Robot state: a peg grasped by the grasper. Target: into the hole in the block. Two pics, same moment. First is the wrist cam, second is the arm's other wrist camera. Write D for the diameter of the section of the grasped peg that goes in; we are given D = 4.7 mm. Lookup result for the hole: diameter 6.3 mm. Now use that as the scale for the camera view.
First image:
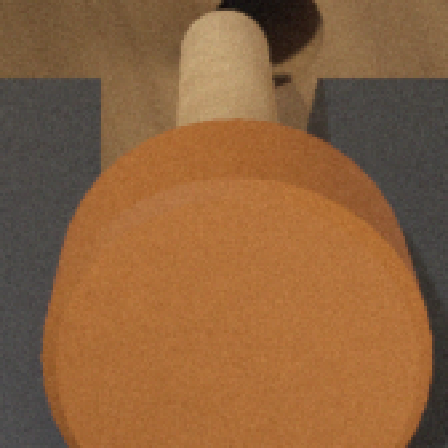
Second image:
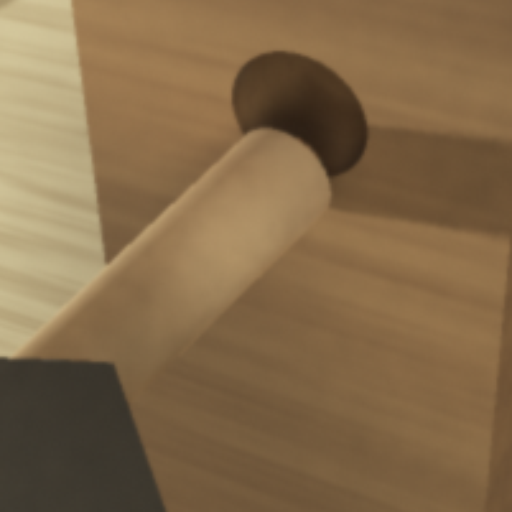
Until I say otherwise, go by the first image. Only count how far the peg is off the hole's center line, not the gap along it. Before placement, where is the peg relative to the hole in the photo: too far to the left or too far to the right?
It's too far to the left.
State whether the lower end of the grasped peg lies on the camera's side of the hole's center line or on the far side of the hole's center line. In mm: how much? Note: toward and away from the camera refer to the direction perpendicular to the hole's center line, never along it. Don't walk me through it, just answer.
0.2 mm to the far side
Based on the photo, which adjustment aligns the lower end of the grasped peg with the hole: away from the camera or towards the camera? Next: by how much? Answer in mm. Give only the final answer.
0.2 mm towards
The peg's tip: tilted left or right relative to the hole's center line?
right
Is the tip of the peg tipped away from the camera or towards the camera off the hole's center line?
away
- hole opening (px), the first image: (266, 34)
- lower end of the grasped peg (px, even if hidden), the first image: (224, 50)
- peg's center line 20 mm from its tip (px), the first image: (228, 163)
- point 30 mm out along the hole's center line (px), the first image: (337, 292)
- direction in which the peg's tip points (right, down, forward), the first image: [0.06, -0.34, 0.94]
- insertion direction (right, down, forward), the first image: [0.00, -0.43, 0.90]
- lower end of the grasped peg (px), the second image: (293, 166)
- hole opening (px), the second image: (298, 116)
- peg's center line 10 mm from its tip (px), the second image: (146, 307)
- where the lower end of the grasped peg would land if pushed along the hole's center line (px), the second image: (297, 161)
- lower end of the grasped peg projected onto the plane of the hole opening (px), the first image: (224, 48)
